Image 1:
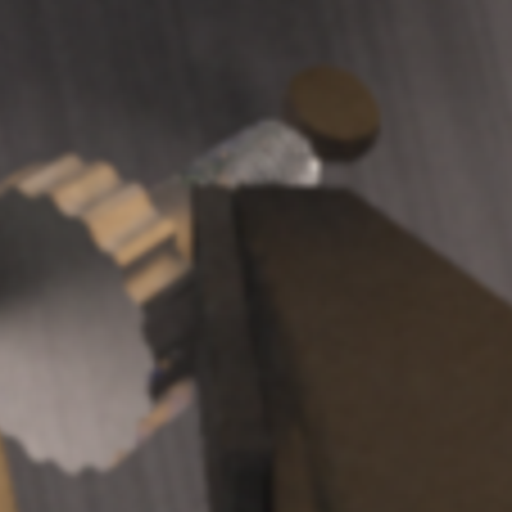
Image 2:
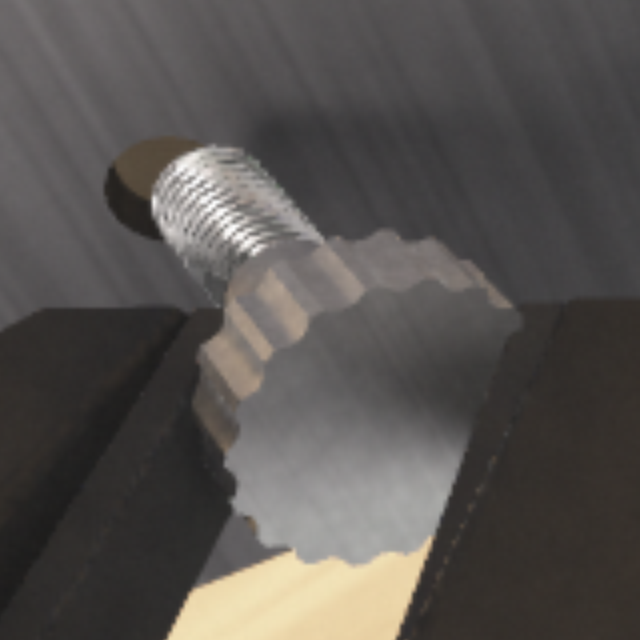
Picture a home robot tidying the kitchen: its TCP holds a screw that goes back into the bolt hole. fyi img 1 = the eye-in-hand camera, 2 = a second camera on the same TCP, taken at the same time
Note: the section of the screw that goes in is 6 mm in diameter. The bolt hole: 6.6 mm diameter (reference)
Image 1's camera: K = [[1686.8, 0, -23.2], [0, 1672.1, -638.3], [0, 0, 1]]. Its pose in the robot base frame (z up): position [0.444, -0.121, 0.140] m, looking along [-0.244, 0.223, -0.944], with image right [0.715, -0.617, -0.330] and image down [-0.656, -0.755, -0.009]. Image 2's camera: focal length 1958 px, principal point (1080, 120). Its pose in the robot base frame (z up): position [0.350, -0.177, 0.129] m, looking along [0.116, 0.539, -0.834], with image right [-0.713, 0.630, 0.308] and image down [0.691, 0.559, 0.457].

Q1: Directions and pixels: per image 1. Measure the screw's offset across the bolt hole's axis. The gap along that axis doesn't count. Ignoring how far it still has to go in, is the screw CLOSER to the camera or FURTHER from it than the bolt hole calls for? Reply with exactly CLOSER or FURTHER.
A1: FURTHER
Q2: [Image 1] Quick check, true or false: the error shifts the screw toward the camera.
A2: False
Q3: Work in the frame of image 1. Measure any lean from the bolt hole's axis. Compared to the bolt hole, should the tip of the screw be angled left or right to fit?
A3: Left.
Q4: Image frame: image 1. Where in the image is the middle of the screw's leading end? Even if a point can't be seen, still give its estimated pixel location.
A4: (280, 167)
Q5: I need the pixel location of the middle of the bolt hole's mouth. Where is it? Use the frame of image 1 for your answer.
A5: (330, 115)
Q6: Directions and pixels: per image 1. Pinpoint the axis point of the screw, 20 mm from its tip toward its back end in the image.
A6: (97, 290)
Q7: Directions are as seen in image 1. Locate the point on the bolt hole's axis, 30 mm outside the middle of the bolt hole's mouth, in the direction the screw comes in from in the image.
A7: (250, 362)
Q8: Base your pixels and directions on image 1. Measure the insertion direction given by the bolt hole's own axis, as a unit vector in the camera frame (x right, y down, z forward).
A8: [0.33, 0.01, 0.94]
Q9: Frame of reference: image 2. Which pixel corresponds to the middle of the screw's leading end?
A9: (208, 194)
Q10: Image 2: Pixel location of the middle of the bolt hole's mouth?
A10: (171, 189)
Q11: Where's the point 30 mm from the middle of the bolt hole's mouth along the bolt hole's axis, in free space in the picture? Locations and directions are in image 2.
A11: (114, 536)
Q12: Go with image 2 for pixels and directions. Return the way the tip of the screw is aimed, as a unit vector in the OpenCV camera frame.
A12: [-0.63, -0.38, 0.68]
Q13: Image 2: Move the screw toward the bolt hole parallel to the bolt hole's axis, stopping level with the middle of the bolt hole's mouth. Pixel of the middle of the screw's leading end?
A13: (213, 153)
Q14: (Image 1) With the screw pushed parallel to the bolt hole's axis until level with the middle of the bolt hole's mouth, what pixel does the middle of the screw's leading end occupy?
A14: (291, 136)
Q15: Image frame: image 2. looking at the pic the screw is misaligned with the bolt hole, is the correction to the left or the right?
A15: to the left
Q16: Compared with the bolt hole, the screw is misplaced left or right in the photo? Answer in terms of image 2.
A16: Right
